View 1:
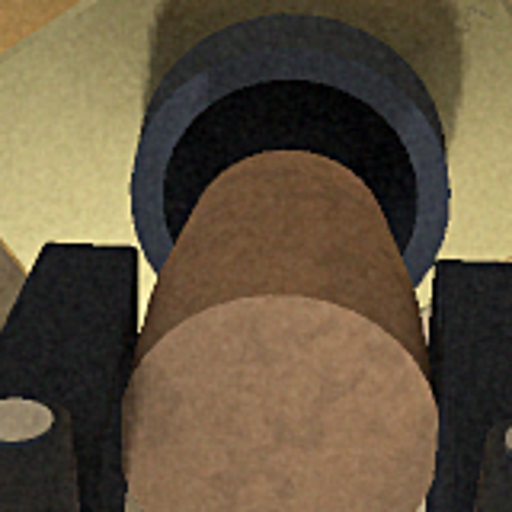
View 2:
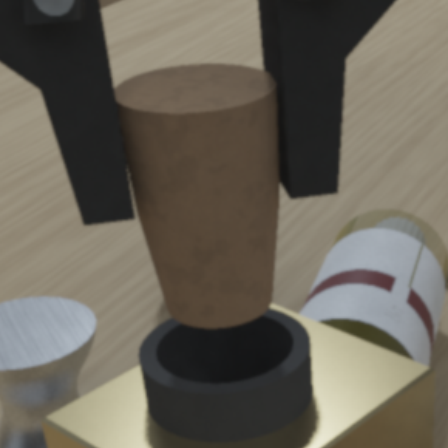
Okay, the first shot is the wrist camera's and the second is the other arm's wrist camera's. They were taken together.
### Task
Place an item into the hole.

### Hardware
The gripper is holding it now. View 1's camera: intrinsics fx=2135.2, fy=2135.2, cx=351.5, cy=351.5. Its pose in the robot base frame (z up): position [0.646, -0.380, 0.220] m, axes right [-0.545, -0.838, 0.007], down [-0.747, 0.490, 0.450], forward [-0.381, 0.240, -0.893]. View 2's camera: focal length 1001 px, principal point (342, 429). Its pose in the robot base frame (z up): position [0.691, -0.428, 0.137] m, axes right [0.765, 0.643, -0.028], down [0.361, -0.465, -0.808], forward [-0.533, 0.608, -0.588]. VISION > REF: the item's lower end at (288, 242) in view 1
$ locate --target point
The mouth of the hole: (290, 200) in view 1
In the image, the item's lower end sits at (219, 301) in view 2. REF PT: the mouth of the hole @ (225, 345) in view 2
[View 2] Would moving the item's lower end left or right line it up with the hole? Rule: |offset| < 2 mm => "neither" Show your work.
Tip at (219, 301), hole at (225, 345)
Gap along the axis ≈ 7.4 mm
Pushed straight in, it lands at (224, 344)
Its miss has a component of 0.2 px left
Scale that way ≈ 6.58 px/mm
Offset = 0.2 / 6.58 = 0.0 mm
=> neither
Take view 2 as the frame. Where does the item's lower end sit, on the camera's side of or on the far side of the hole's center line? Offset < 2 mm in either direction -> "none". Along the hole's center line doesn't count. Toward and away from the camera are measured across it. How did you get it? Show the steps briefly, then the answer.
View 2: tip at (219, 301), hole at (225, 345)
View 1: tip at (288, 242), hole at (290, 200)
Let g be the gap along the axis, d the offset away from view 2's camera, and s the offset to the right in view 2
s ≈ 0.0 mm
In view 2 it looks 6.6 mm out along the axis: 0.86 g + 0.51 d = 6.6
In view 1 it looks 3.3 mm out along the axis: 0.39 g + 0.92 d - 0.08 s = 3.3
Solving: g = 7.4 mm, d = 0.4 mm
=> none
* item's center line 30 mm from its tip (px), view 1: (279, 428)
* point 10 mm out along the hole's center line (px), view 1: (288, 250)
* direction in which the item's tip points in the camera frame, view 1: [-0.01, -0.46, 0.89]
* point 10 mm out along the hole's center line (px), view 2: (218, 287)
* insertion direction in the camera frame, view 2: [0.03, 0.81, 0.59]
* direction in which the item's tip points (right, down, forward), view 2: [0.03, 0.81, 0.58]
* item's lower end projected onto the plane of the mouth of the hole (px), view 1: (290, 206)
